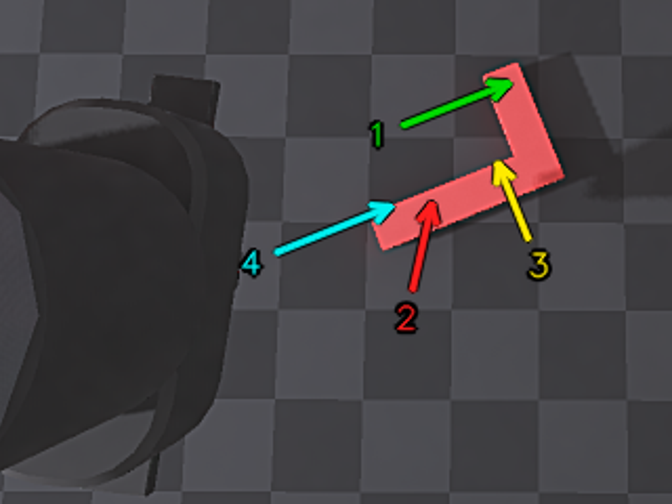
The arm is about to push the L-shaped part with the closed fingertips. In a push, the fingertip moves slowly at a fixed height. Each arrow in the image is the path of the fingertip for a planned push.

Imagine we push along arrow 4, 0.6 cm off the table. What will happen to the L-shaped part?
It slides along with almost no turn.

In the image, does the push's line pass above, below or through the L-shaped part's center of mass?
Through it

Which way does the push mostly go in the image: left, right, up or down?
right

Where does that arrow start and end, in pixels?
From [277, 252] to [390, 206]
